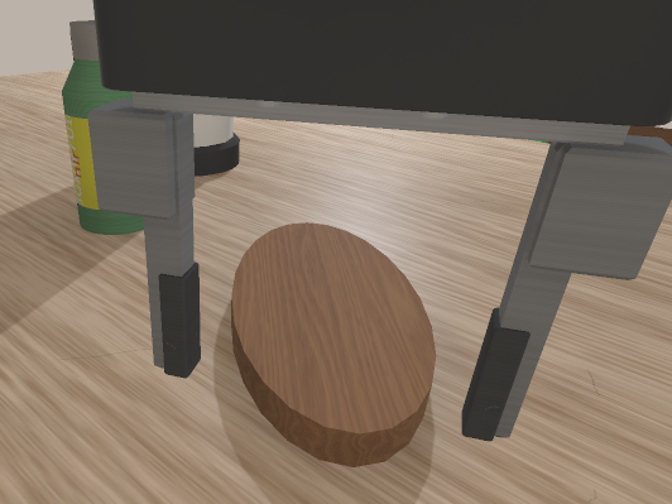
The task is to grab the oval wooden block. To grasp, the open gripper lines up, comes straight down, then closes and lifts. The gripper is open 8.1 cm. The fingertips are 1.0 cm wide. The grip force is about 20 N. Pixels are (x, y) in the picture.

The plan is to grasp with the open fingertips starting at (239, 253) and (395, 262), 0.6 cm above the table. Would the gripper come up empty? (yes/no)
no
